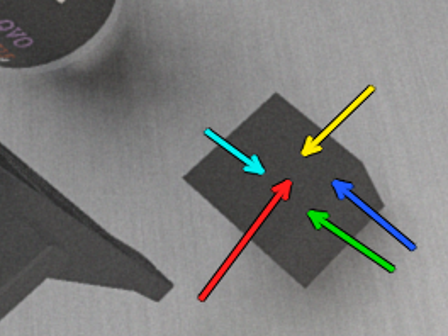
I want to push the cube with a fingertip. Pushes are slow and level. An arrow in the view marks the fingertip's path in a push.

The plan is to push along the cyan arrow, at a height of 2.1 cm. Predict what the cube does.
It slides along with almost no turn.
